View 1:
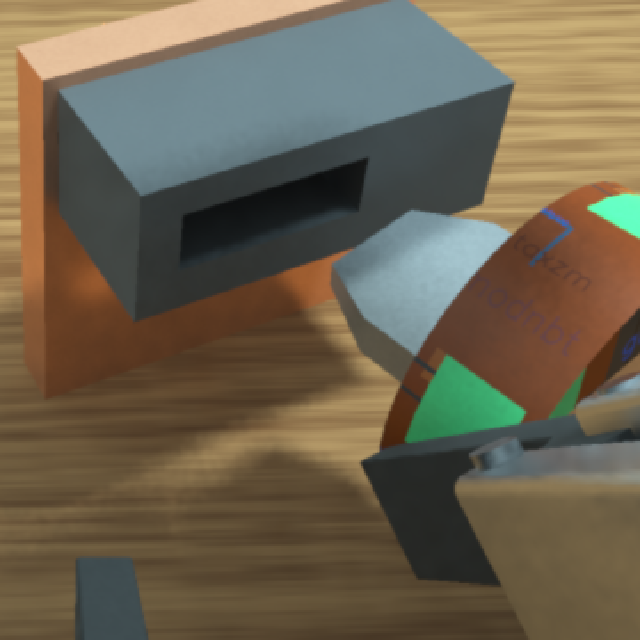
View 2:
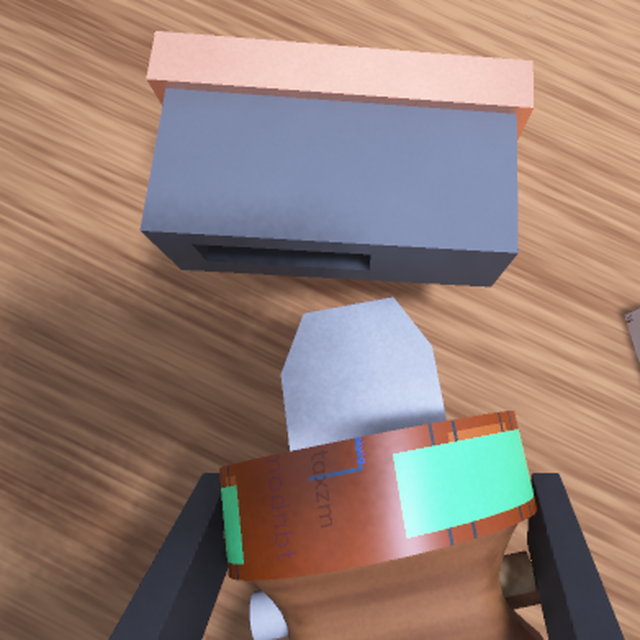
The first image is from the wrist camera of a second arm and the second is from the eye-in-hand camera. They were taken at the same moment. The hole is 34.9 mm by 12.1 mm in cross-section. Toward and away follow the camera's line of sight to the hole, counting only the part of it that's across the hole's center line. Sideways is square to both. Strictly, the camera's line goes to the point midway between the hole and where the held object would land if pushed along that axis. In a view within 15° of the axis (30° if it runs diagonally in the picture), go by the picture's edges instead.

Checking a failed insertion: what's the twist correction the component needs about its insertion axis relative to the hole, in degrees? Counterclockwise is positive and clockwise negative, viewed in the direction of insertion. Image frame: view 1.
-4°
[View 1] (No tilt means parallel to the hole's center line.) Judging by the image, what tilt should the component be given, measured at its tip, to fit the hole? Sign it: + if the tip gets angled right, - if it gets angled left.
11°
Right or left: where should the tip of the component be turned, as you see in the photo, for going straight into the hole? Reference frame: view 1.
right
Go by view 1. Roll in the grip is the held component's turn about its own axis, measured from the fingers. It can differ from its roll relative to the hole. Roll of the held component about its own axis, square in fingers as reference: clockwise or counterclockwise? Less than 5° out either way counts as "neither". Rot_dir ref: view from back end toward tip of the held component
neither
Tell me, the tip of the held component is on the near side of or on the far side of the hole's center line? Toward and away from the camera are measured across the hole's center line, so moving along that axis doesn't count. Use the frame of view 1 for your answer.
Far side
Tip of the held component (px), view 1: [371, 246]
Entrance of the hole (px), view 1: [274, 213]
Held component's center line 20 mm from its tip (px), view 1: [472, 316]
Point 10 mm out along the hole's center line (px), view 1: [309, 251]
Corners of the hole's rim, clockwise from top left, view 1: [182, 215], [369, 156], [358, 211], [178, 270]
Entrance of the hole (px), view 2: [285, 258]
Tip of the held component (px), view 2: [349, 307]
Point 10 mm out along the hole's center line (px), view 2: [280, 305]
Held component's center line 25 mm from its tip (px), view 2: [369, 428]
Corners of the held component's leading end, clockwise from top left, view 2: [303, 313], [393, 297], [394, 302], [307, 318]
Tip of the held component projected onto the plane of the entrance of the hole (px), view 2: [352, 268]
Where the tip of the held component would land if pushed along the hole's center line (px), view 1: [340, 215]
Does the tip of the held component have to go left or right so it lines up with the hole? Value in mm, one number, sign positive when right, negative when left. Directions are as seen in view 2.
-14.1
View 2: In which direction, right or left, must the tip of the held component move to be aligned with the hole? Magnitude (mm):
14.1 mm left
